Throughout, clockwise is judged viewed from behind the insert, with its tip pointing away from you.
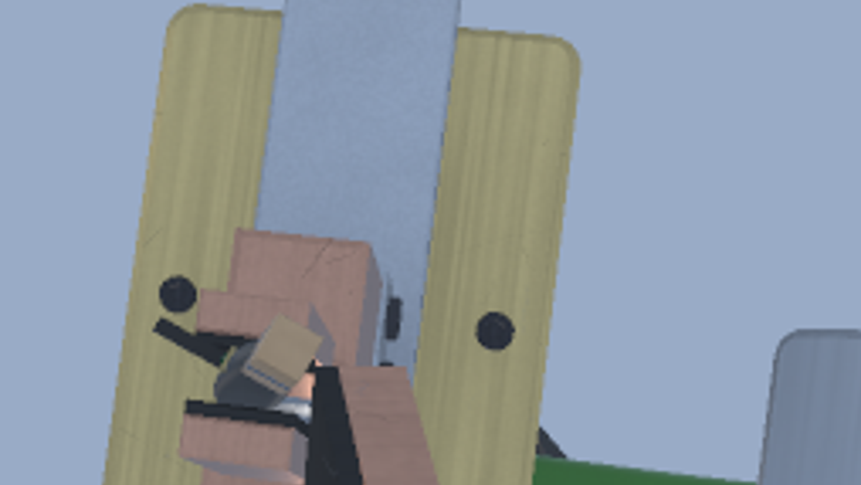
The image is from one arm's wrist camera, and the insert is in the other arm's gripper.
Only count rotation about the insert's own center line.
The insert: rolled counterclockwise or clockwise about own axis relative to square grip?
counterclockwise
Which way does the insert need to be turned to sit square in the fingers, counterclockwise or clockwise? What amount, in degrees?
22 degrees clockwise
